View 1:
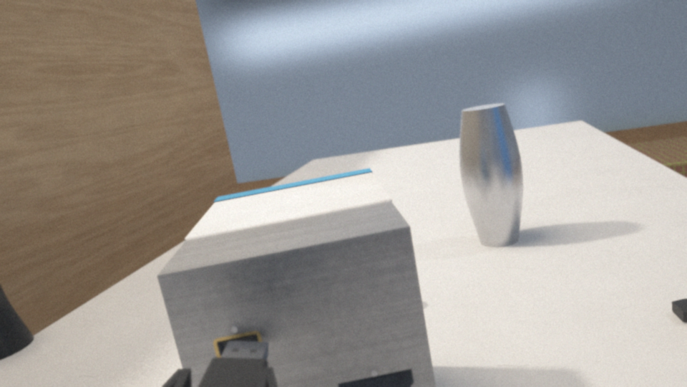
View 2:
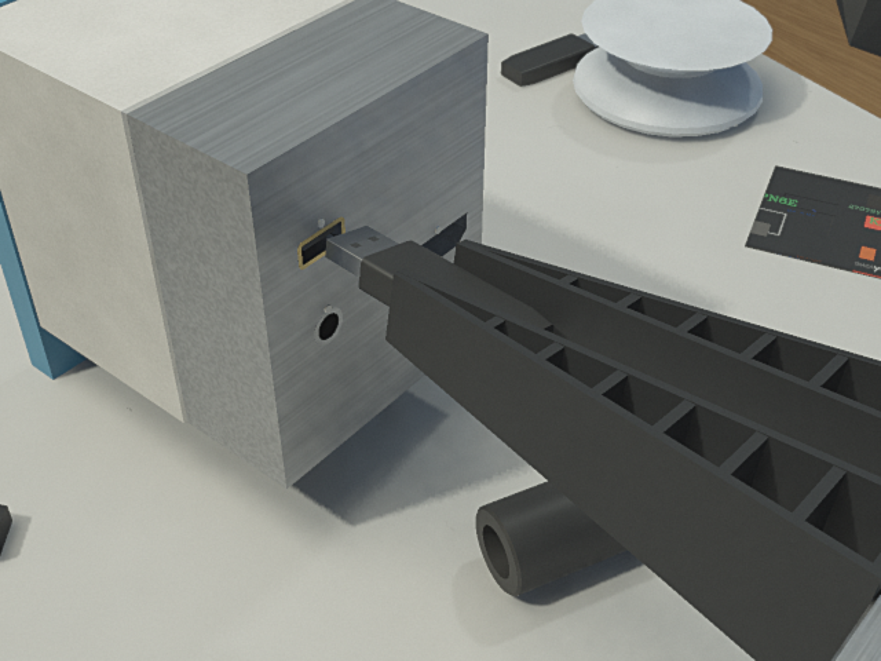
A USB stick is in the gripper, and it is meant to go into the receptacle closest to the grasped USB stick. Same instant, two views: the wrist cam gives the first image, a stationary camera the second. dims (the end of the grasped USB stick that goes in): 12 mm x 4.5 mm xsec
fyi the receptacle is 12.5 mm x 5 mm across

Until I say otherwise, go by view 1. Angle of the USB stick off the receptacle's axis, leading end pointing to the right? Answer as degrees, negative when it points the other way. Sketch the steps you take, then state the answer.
Leading end at (248, 348)
10 mm back along its center line: (241, 365)
If it were straight, that would be at (244, 365)
The difference has a component of 2.6 px to the left
At about 3.6 px/mm, that's 2.6 / 3.6 = 0.7 mm
Its back end leans asin(0.7 / 10) = 4° that way, so its leading end points to the right
Answer: 4
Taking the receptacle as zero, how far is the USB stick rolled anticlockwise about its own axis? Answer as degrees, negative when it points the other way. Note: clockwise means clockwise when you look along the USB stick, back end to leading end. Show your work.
Across its leading end, its midline runs from (228, 347) to (268, 348)
Matched to the receptacle, that would run from (228, 351) to (268, 344)
So it's rolled about 12° clockwise
Answer: -12
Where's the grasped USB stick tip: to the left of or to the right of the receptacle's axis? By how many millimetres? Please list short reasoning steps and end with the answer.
Leading end at (248, 348), receptacle at (238, 345)
Gap along the axis ≈ 3.7 mm
Pushed straight in, it lands at (249, 342)
Its miss has a component of 10.3 px to the right
Scale that way ≈ 3.29 px/mm
Offset = 10.3 / 3.29 = 3.1 mm
Answer: 3.1 mm right
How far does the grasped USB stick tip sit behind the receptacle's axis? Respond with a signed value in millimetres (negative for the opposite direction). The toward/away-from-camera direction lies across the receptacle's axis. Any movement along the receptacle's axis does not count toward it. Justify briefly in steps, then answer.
View 1: leading end at (248, 348), receptacle at (238, 345)
View 2: leading end at (345, 240), receptacle at (321, 242)
Let g be the gap along the axis, d the offset away from view 1's camera, and s the offset to the right in view 1
s ≈ 3.1 mm
In view 1 it looks 0.2 mm out along the axis: 0.48 g + 0.88 d - 0.02 s = 0.2
In view 2 it looks 4.3 mm out along the axis: 0.81 g + 0.21 d + 0.54 s = 4.3
Solving: g = 3.7 mm, d = -1.7 mm
Answer: -1.7
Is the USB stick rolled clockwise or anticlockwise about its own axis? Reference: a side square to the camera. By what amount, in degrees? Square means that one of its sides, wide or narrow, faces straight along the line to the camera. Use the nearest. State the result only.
20° anticlockwise
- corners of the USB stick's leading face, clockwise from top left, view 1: (228, 340), (268, 341), (268, 355), (228, 354)
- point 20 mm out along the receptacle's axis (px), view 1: (228, 381)
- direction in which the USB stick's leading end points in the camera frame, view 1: [0.01, -0.20, 0.98]
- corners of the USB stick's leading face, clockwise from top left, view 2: (325, 238), (366, 224), (364, 242), (324, 257)
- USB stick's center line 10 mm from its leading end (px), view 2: (377, 259)
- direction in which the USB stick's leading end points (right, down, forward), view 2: [-0.73, -0.44, 0.53]
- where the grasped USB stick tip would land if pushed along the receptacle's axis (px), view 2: (333, 234)
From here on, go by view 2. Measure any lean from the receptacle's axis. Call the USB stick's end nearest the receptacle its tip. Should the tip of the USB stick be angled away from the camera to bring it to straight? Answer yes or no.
no
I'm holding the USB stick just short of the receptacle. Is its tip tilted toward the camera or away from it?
Away from the camera.
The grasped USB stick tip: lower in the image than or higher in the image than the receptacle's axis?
higher
